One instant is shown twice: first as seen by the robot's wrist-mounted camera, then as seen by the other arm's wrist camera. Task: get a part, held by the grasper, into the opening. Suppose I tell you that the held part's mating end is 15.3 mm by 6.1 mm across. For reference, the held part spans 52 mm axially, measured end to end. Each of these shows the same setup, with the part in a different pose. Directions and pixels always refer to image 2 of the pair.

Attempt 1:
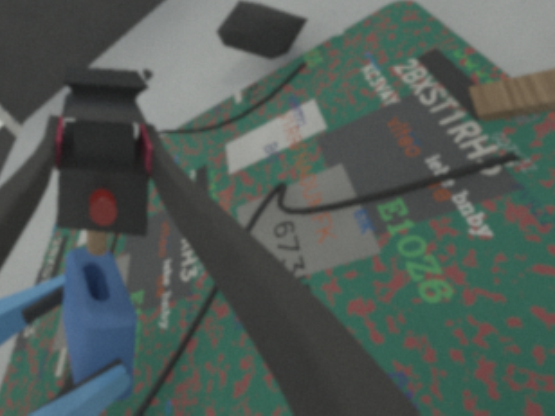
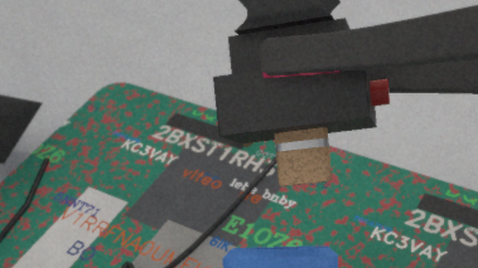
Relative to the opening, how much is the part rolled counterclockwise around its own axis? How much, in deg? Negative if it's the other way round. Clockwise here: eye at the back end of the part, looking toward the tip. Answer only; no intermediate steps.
-12.6

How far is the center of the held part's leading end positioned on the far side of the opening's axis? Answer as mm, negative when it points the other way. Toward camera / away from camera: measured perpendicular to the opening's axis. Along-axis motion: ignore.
-2.7

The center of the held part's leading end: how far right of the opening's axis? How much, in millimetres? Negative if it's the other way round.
6.8

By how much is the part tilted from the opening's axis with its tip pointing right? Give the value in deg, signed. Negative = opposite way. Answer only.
3.9

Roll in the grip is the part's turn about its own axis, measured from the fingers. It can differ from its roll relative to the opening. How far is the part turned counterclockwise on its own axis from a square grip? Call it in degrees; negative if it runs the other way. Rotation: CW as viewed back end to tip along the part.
0.0

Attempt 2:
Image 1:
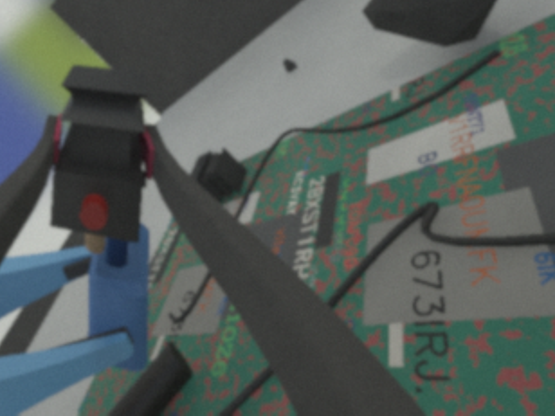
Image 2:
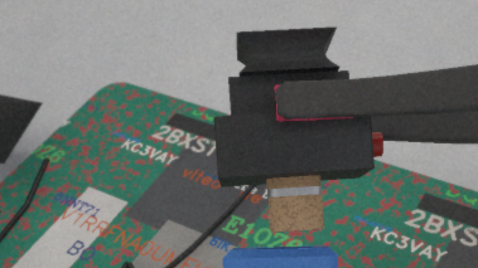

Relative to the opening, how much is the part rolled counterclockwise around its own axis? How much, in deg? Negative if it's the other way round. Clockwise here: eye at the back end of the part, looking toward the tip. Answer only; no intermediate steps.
3.3

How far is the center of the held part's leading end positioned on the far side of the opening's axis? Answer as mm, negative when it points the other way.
-6.4

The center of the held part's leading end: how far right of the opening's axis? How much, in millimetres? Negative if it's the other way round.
4.1

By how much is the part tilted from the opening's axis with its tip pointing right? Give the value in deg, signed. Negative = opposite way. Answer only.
2.6

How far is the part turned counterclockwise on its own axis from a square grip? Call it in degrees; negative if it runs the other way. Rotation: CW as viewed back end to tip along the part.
-6.2

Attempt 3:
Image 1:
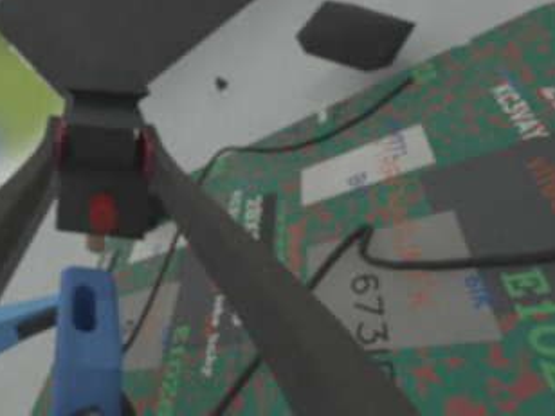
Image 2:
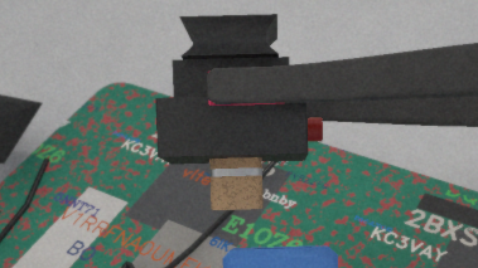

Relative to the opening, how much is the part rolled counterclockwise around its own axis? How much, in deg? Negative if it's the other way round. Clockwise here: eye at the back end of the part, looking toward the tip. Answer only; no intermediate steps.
0.0

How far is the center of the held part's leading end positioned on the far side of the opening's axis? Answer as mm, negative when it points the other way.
2.8

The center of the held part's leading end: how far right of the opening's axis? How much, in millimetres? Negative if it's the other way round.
-13.2

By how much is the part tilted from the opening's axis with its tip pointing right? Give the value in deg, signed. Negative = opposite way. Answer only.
0.0

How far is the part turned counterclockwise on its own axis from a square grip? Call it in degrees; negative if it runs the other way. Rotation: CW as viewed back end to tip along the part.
0.0
